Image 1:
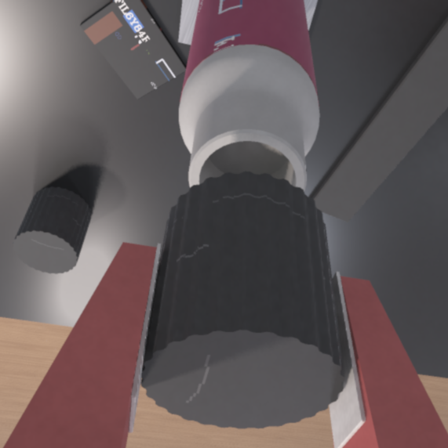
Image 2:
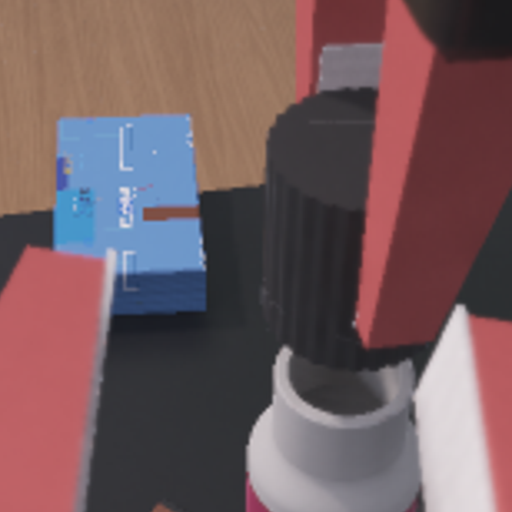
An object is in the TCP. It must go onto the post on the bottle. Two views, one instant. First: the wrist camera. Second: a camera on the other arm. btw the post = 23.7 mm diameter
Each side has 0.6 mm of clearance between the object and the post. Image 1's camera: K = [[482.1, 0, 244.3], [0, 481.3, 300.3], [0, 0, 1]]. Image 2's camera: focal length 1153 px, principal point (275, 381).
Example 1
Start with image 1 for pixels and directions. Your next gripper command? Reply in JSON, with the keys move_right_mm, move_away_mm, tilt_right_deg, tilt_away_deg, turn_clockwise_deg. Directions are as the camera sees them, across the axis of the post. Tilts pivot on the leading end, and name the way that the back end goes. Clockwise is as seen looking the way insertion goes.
{"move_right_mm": 0.1, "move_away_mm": 0.0, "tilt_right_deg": 0, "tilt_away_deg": 0, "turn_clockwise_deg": 0}
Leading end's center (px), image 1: (245, 237)
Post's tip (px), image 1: (247, 183)
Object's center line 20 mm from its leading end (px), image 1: (243, 327)
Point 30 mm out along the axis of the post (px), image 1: (244, 300)
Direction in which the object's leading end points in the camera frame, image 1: [0.02, -0.79, 0.62]
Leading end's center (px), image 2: (352, 305)
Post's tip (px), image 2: (345, 371)
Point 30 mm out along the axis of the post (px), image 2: (360, 233)
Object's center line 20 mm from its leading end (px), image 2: (363, 205)
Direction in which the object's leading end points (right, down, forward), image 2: [-0.03, 0.67, 0.74]
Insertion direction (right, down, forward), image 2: [-0.03, 0.67, 0.74]
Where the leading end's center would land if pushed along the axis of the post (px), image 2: (344, 371)
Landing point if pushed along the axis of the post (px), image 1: (247, 183)
